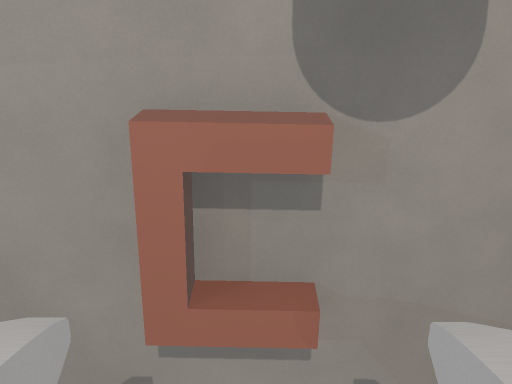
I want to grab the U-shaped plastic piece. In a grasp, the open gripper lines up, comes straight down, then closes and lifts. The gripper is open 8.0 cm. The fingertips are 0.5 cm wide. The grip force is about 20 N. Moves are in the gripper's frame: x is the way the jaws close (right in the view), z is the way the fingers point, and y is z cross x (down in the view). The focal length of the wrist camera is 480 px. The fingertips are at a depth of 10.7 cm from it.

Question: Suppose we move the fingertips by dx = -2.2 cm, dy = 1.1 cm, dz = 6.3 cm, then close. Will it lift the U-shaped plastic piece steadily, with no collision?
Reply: Yes
